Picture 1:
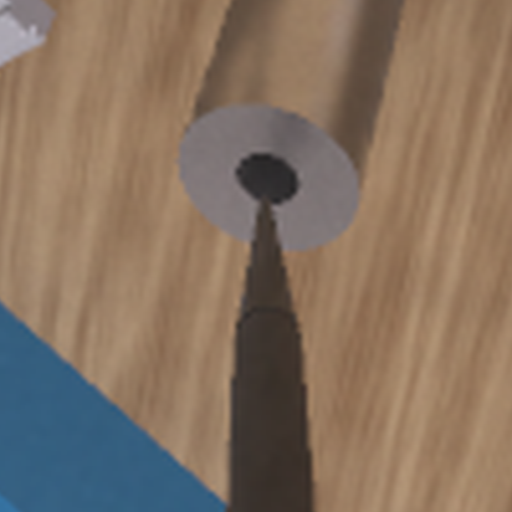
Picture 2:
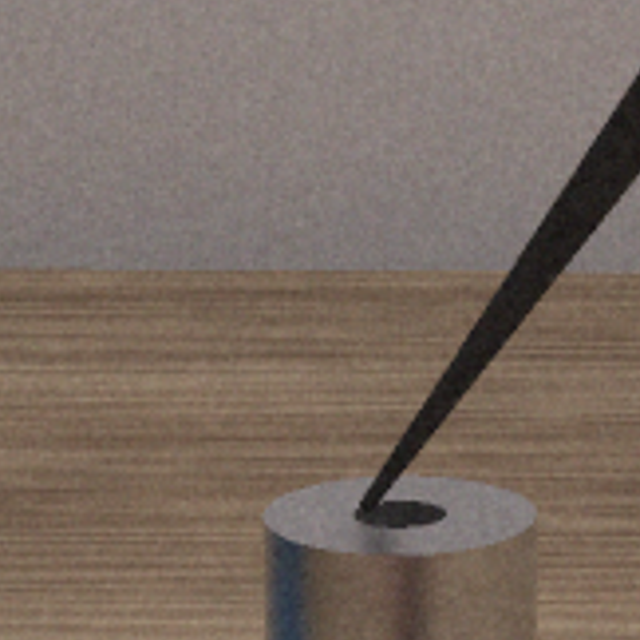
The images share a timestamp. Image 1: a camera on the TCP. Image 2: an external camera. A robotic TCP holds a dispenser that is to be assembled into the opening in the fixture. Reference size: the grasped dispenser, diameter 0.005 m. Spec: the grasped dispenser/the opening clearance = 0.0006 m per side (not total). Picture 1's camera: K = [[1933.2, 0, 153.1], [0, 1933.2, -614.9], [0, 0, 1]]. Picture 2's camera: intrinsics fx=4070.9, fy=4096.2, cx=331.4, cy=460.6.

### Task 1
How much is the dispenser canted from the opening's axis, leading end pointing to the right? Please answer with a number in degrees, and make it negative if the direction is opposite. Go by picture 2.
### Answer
-34

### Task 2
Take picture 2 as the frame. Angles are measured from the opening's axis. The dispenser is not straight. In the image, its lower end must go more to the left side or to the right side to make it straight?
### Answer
right

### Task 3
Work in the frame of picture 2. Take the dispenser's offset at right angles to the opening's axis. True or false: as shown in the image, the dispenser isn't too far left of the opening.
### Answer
False

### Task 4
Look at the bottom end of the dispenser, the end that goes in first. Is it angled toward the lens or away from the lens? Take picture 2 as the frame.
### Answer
away
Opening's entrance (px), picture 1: (267, 178)
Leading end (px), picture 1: (264, 199)
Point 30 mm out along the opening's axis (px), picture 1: (191, 444)
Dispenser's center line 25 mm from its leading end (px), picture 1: (266, 267)
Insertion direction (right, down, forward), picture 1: [0.26, -0.37, 0.89]
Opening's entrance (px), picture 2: (399, 514)
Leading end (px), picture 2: (364, 508)
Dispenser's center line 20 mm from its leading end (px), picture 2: (535, 270)
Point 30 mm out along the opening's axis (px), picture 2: (395, 60)
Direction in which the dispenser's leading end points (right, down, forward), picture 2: [-0.54, 0.76, 0.36]
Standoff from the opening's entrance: 0.04 cm
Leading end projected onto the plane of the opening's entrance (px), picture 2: (365, 514)
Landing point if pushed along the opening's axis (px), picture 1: (265, 196)
